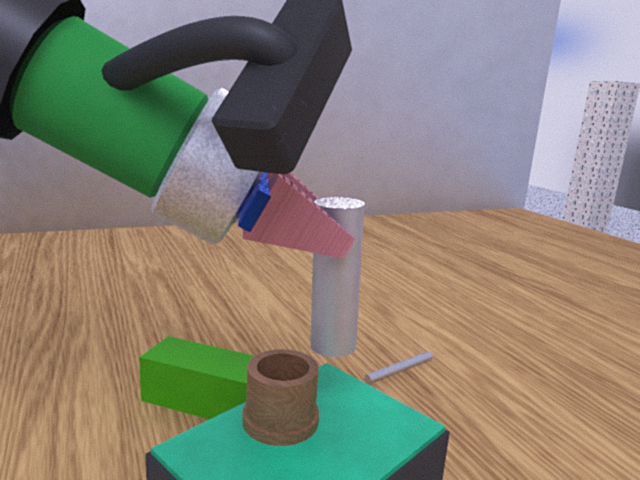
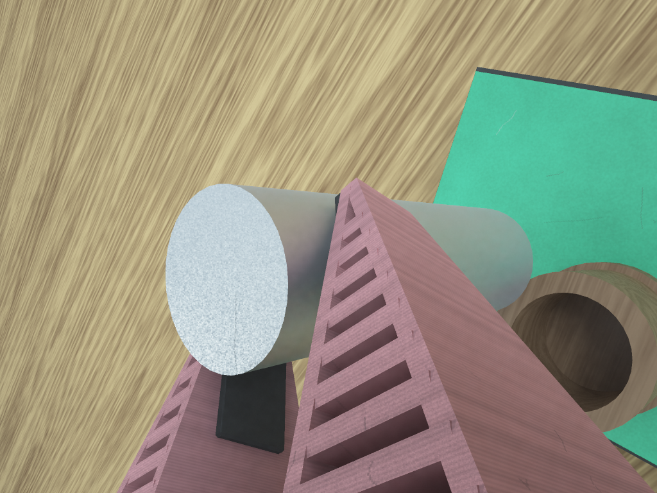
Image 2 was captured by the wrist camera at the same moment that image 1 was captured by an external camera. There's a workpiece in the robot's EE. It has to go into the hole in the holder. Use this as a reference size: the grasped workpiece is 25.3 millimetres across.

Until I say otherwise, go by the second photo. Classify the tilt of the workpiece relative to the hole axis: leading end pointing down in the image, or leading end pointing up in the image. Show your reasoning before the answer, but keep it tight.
Leading end at (481, 260)
50 mm back along its center line: (356, 269)
If it were straight, that would be at (353, 261)
The difference has a component of 8.4 px down in the image
At about 5.69 px/mm, that's 8.4 / 5.69 = 1.5 mm
Its rear end leans asin(1.5 / 50) = 2° that way, so its leading end points up in the image
=> Up
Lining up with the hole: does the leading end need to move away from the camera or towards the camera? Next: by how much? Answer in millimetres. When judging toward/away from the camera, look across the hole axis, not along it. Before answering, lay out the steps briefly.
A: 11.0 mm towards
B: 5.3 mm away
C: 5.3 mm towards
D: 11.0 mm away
The second photo: leading end at (481, 260), hole at (566, 352)
The first photo: leading end at (333, 345), hole at (283, 366)
Let g be the gap along the axis, d the offset away from the second photo's camera, and s the offset downward in the second photo
s ≈ -25.0 mm
In the second photo it looks 7.7 mm out along the axis: 0.34 g + 0.91 d + 0.24 s = 7.7
In the first photo it looks 11.9 mm out along the axis: 0.86 g + 0.49 d + 0.11 s = 11.9
Solving: g = 10.7 mm, d = 11.0 mm
=> A
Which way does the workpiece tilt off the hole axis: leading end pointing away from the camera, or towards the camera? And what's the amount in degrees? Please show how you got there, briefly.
Leading end at (481, 260)
50 mm back along its center line: (356, 269)
If it were straight, that would be at (353, 261)
The difference has a component of 1.9 px towards the camera
At about 4.56 px/mm, that's 1.9 / 4.56 = 0.4 mm
Its rear end leans asin(0.4 / 50) = 0° that way
=> 0 degrees
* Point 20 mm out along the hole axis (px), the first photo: (284, 332)
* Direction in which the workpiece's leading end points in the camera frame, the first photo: [-0.03, 0.96, 0.28]
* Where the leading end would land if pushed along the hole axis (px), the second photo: (499, 259)
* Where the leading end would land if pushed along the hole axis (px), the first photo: (332, 363)
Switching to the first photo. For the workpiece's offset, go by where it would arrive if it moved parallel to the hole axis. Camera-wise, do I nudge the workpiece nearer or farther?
nearer
